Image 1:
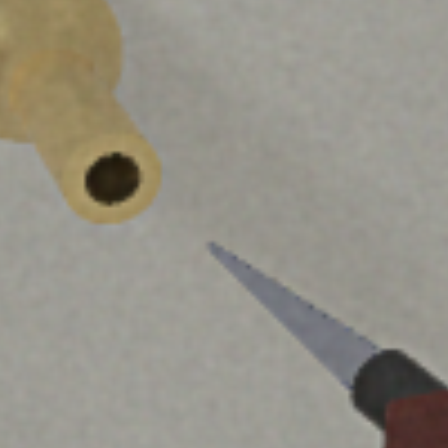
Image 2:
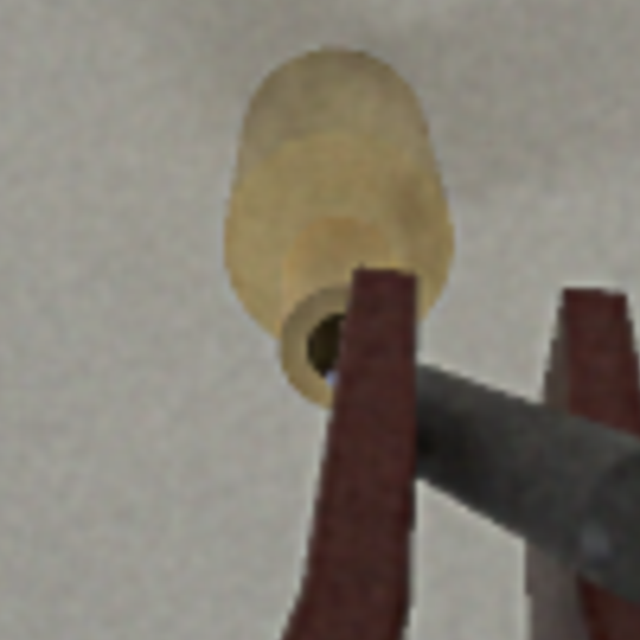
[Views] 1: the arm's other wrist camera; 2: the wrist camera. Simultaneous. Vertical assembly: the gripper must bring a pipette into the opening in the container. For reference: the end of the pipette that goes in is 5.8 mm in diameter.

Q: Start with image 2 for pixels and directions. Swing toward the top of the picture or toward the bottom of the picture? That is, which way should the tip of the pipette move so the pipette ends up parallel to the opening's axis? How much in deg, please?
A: Up, 11.2°
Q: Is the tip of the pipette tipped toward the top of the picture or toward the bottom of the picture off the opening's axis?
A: Down
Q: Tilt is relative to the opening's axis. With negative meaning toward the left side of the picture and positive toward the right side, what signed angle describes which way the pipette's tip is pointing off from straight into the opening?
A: -9.7°
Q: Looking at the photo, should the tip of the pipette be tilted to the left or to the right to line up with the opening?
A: To the right.
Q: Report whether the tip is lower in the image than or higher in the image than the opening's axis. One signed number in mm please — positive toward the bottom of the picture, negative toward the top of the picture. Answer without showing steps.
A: -5.3
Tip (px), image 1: (212, 246)
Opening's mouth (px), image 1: (112, 179)
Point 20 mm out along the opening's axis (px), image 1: (155, 245)
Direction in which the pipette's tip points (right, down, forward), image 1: [-0.65, -0.41, 0.64]
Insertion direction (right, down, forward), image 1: [-0.45, -0.40, 0.80]
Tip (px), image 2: (332, 377)
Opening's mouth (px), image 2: (342, 348)
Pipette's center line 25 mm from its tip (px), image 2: (386, 402)
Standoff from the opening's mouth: 29.2 mm
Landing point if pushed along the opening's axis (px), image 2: (330, 297)
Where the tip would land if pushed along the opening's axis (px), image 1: (143, 150)
